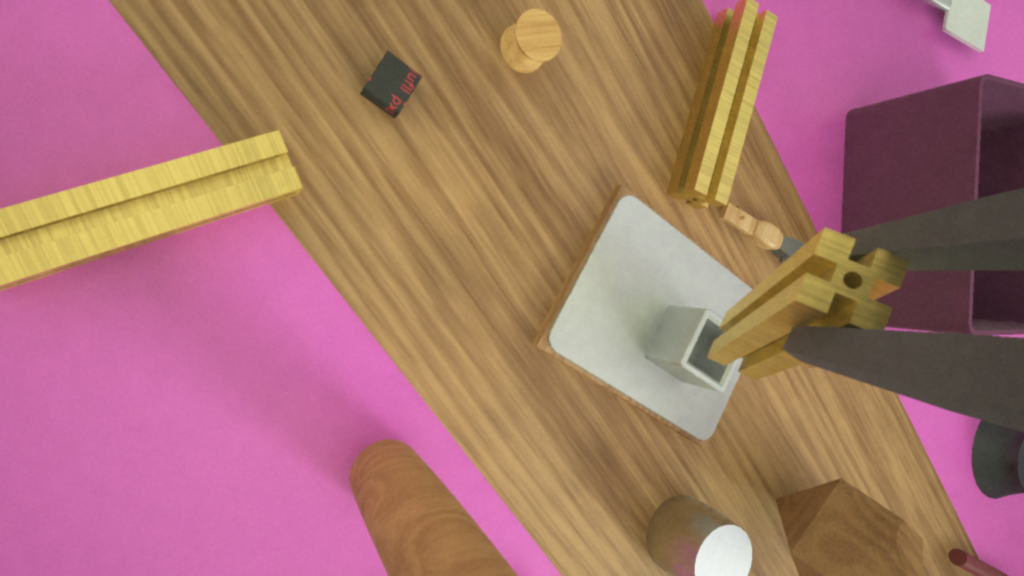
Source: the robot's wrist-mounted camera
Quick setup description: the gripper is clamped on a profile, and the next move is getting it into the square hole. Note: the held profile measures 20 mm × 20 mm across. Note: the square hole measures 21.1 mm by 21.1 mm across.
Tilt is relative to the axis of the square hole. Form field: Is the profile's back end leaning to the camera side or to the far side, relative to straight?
The back end leans 32° to the camera side.
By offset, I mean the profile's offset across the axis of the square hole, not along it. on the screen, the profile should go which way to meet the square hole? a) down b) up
a
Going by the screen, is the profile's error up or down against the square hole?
The error is up on the screen.
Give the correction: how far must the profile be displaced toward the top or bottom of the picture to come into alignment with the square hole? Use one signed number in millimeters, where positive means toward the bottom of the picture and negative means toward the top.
+4.0 mm
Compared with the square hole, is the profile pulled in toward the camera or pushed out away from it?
Pulled in
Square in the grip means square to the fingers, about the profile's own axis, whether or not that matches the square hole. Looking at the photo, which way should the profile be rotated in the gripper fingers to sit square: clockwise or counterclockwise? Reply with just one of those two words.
clockwise
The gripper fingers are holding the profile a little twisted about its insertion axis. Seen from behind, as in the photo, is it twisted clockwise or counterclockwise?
Counterclockwise
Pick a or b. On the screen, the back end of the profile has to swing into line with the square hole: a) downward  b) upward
a
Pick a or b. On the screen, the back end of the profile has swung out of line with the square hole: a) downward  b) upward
b
